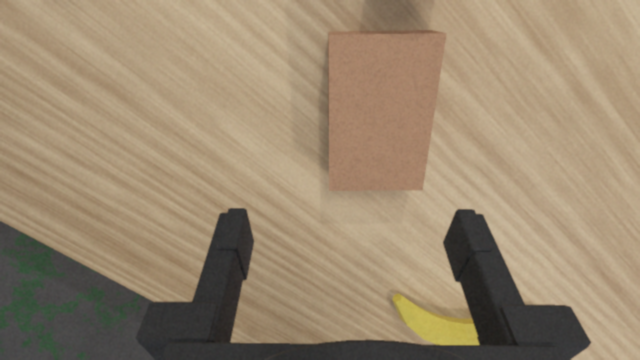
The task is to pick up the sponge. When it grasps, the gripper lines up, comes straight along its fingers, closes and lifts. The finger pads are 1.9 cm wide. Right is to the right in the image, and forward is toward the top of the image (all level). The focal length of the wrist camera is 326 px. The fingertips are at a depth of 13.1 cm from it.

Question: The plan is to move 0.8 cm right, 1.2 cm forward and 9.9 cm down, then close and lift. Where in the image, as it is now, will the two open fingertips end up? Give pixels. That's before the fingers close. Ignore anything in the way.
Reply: (291, 121) and (413, 121)

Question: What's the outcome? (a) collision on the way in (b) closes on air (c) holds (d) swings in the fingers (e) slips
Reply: a

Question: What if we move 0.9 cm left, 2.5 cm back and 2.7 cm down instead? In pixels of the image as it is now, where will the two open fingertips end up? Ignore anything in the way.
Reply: (248, 233) and (403, 234)

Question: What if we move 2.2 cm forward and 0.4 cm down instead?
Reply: (247, 172) and (455, 173)

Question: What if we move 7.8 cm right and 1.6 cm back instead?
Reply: (439, 258) and (628, 260)

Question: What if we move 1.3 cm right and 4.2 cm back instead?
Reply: (287, 299) and (459, 301)
